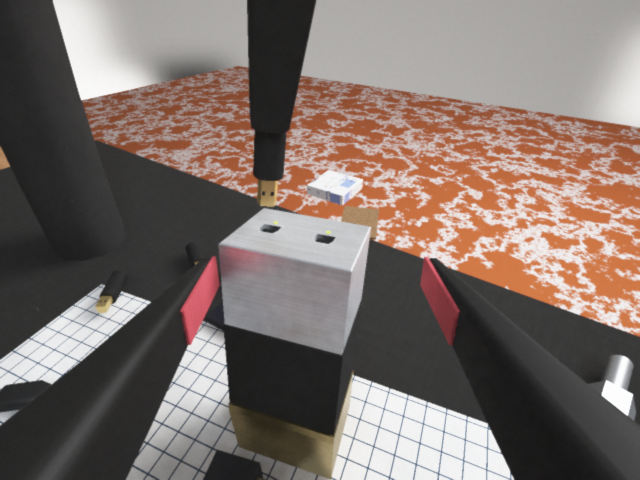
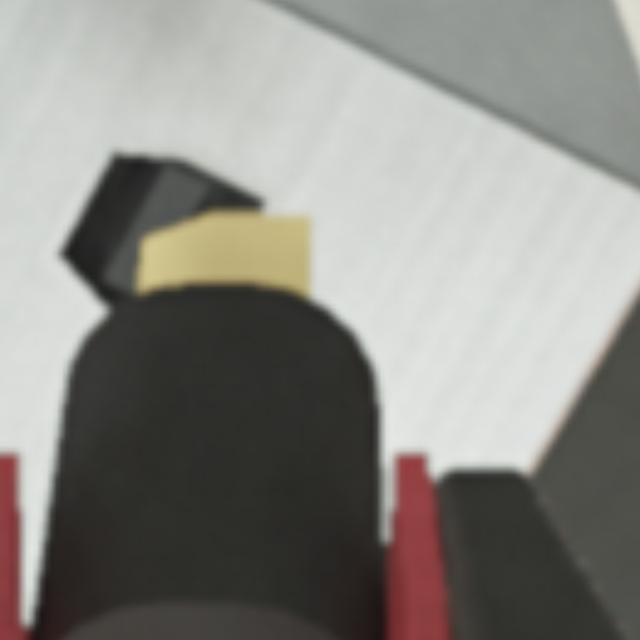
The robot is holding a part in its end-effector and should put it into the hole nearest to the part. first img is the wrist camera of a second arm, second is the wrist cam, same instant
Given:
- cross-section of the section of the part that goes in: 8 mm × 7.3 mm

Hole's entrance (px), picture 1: (269, 228)
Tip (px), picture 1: (266, 203)
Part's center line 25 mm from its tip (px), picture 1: (269, 144)
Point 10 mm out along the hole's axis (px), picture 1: (269, 207)
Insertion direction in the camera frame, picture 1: [-0.06, 0.89, 0.45]
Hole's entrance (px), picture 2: (155, 238)
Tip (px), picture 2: (228, 297)
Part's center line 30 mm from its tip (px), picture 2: (210, 619)
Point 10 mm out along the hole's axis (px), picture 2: (153, 313)
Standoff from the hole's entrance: 10.6 mm
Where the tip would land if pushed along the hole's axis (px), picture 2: (227, 219)
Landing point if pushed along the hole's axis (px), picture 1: (266, 225)
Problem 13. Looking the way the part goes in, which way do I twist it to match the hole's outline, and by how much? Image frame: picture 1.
Clockwise, 28°
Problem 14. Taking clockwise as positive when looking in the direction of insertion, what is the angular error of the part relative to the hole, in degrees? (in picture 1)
-28°
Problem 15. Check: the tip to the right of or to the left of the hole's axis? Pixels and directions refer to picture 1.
Left
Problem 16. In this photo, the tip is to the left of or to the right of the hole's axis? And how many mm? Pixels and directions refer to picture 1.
Left, 1.1 mm
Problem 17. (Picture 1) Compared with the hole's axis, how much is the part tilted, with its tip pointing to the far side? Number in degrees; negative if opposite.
1
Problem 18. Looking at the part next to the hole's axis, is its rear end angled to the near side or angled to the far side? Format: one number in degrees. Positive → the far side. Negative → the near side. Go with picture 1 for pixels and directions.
-1
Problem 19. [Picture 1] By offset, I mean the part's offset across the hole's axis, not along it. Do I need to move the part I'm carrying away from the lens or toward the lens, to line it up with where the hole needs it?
I need to move it toward the lens.
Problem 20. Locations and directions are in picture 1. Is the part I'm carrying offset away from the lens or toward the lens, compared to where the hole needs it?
It's offset away from the lens.
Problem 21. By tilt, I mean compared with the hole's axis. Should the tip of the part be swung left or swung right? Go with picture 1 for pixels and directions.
It should be swung right.
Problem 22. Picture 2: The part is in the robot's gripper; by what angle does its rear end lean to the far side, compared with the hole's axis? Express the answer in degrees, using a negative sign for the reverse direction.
3
